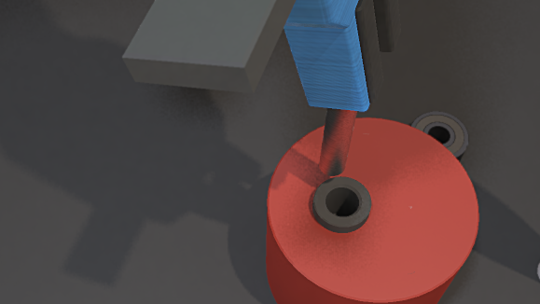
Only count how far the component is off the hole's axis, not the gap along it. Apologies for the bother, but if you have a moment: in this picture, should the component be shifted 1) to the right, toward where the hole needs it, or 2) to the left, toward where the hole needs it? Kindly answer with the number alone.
1

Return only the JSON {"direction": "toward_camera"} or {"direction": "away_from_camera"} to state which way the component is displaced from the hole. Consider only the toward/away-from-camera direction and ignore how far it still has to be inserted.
{"direction": "away_from_camera"}

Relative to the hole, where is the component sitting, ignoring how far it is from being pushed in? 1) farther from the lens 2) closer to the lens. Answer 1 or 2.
1

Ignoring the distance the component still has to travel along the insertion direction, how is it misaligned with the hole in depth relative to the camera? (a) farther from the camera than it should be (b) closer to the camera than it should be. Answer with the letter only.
a
